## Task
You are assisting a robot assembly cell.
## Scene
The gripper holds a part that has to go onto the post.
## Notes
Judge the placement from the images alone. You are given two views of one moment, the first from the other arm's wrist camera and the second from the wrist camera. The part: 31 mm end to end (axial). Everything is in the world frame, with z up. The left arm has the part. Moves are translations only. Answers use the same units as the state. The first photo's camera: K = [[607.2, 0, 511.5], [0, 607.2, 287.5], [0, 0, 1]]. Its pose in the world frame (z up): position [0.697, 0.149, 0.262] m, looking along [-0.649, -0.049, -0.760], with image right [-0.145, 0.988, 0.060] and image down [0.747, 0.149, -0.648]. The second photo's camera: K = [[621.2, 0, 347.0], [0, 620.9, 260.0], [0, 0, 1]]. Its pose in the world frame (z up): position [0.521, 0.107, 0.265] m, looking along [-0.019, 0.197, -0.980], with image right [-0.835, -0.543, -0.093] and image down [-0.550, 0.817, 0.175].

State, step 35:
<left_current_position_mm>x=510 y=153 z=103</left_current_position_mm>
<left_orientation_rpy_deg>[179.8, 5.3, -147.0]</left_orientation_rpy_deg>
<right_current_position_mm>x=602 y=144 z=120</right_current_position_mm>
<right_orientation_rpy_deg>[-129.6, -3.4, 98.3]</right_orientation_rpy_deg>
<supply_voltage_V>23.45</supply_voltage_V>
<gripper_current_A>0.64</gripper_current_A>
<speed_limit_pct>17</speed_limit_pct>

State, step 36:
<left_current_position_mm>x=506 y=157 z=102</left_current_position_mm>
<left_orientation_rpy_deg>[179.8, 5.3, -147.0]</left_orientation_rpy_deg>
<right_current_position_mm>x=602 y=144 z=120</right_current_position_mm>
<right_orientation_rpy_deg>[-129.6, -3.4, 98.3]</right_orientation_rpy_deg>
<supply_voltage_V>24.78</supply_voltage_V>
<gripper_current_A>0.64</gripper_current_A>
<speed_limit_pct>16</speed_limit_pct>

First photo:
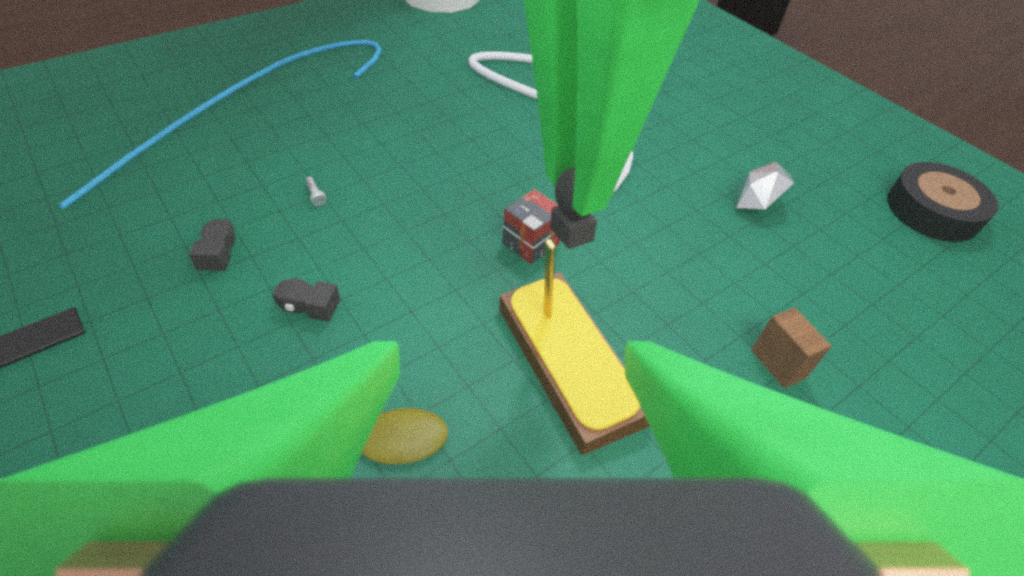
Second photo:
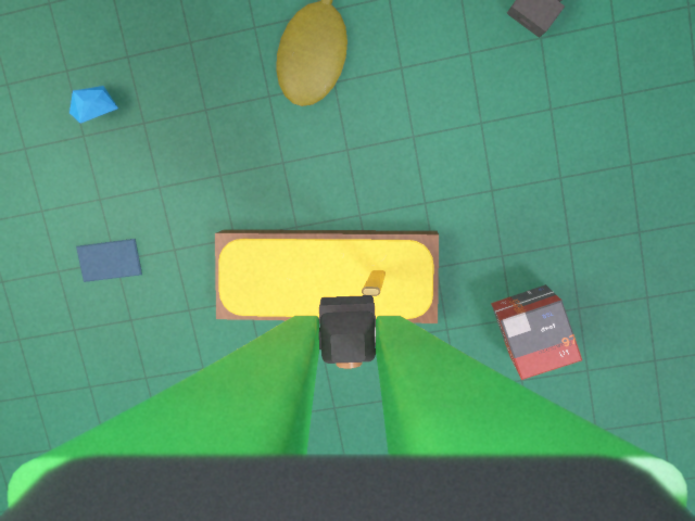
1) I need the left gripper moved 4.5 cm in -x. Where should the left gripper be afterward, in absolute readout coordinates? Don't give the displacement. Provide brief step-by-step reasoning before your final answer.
Now at x=506 y=157 z=102
Move by x=-45 y=0 z=0
x: 506 - 45 = 461
y: 157 + 0 = 157
z: 102 + 0 = 102
Final answer: x=461 y=157 z=102
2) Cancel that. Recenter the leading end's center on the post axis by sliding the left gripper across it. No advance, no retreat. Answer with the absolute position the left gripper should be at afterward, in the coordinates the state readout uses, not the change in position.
x=504 y=148 z=101
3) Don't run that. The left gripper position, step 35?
x=510 y=153 z=103
